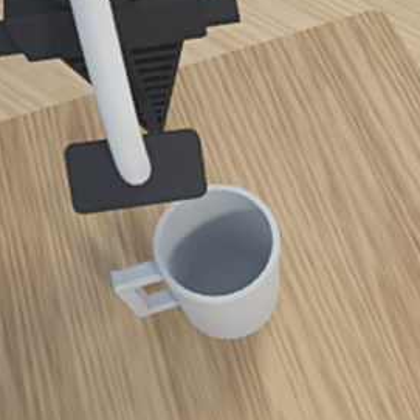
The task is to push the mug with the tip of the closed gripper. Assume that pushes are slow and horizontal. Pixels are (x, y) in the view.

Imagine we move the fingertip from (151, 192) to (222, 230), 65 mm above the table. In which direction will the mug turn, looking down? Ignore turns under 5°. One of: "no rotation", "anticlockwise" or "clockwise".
clockwise
